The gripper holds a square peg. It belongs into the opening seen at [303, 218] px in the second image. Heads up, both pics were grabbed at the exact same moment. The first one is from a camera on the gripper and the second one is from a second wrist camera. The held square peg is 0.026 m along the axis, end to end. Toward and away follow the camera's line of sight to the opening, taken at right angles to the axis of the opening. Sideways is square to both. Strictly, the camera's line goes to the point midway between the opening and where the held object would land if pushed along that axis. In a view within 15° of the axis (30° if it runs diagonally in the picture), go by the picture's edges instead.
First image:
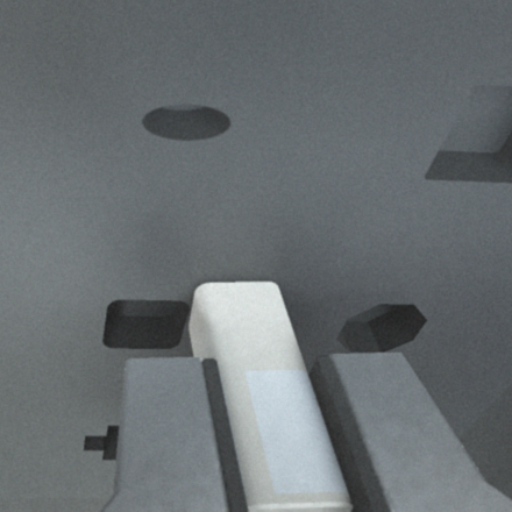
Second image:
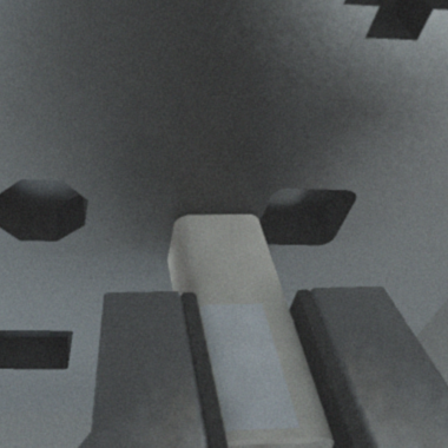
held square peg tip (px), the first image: (231, 307)
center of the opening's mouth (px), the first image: (144, 325)
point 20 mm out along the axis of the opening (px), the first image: (161, 481)
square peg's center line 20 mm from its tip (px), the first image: (271, 463)
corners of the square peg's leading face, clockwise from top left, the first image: (196, 281), (280, 279), (264, 330), (187, 332)
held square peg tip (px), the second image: (211, 240)
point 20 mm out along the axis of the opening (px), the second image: (369, 375)
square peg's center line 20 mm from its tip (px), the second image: (251, 398)
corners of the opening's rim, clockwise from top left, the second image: (274, 187), (361, 190), (330, 245), (250, 244)
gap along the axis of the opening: 0 mm
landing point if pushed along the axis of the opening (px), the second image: (211, 239)
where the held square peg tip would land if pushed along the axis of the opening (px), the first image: (231, 306)
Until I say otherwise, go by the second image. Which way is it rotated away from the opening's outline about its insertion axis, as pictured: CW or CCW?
CCW
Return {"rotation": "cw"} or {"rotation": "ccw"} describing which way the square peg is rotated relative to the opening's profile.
{"rotation": "ccw"}
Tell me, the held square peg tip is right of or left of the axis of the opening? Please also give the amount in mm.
left, 12 mm
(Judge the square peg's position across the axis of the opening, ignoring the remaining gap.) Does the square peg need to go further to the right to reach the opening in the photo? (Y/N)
Y
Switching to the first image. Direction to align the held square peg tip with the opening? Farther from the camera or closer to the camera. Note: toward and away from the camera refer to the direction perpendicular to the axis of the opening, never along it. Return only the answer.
farther
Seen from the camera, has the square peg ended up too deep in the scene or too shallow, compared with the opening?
Too shallow
